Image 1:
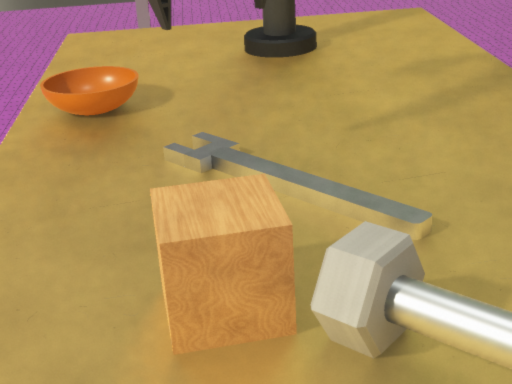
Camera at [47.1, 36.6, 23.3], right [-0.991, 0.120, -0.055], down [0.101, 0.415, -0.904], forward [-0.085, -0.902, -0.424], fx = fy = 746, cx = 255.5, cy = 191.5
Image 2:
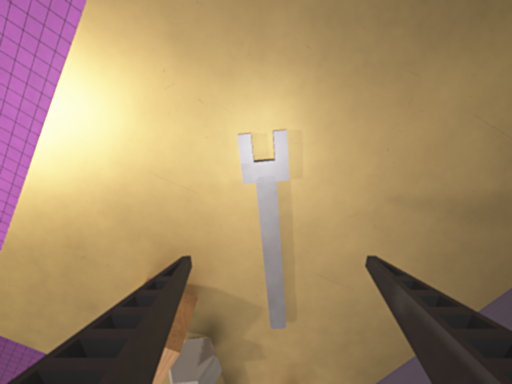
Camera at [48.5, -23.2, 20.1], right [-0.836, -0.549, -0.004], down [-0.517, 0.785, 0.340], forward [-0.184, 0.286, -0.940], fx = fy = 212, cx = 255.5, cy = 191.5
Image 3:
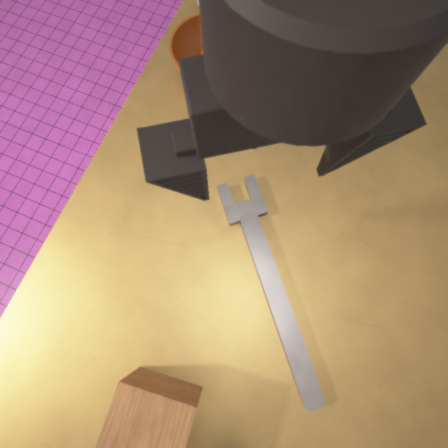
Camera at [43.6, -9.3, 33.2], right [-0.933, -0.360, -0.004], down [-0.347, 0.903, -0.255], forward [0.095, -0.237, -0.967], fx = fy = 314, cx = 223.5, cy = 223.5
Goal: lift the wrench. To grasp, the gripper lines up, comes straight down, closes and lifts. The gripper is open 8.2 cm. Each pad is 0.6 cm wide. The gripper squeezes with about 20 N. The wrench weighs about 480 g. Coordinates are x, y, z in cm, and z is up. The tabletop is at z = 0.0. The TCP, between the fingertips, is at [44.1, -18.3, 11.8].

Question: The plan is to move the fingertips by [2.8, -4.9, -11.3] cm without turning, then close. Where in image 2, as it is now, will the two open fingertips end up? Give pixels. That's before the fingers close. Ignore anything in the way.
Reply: [225, 125] and [318, 124]

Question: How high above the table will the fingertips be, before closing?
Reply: 0.5 cm

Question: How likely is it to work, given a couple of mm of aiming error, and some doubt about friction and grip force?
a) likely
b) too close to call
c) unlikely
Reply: c

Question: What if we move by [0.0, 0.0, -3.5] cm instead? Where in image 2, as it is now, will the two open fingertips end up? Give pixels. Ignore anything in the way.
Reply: [208, 225] and [339, 224]

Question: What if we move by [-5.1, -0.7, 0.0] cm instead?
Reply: [288, 297] and [450, 297]

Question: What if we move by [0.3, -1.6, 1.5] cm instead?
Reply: [192, 252] and [408, 252]

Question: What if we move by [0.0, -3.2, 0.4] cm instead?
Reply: [225, 213] and [426, 212]

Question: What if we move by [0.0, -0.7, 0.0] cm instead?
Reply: [197, 250] and [375, 250]

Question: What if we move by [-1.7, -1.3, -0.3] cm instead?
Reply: [238, 255] and [409, 254]

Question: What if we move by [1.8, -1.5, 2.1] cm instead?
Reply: [145, 246] and [386, 246]

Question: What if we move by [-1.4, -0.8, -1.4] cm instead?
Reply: [229, 246] and [382, 245]
